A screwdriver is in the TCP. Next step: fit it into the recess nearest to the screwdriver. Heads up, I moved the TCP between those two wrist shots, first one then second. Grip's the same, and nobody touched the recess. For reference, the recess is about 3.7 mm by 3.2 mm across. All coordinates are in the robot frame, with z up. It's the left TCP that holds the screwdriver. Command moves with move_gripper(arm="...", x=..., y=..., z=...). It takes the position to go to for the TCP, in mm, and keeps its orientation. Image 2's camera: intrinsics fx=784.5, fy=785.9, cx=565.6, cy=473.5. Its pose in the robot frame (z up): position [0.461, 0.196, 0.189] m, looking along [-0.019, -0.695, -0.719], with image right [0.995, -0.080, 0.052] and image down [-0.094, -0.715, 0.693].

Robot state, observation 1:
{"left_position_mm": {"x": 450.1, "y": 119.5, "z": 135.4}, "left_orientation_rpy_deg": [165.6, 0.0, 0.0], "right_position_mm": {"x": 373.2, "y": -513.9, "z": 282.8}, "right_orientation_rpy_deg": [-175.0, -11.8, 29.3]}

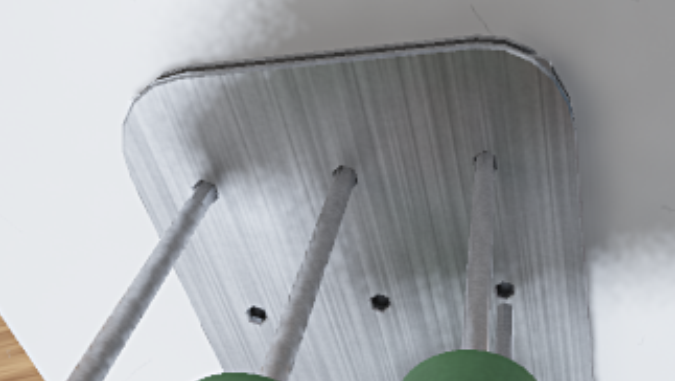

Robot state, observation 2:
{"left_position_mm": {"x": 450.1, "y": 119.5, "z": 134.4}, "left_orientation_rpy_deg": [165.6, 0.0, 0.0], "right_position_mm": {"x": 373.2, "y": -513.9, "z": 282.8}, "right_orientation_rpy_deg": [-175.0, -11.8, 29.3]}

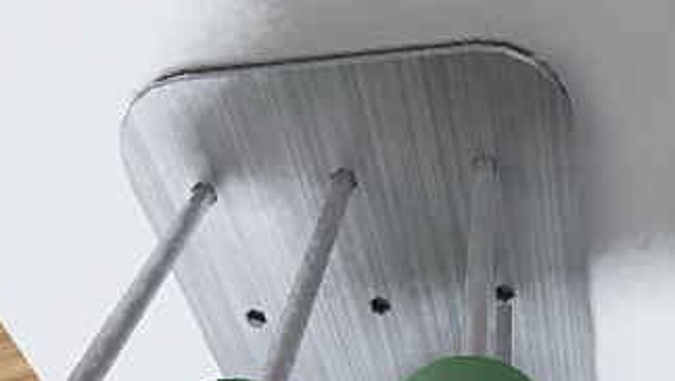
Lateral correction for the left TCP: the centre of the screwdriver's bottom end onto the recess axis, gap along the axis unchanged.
move_gripper(arm="left", x=450.1, y=119.3, z=134.4)
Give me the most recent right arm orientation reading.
[-175.0, -11.8, 29.3]
